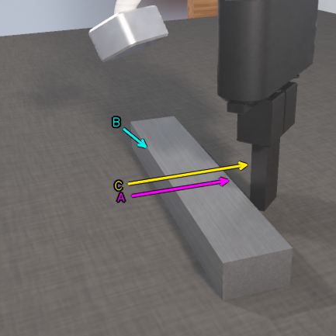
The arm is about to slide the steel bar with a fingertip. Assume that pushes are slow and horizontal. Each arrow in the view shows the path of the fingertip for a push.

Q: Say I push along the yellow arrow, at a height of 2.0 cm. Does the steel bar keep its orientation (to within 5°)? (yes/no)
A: no
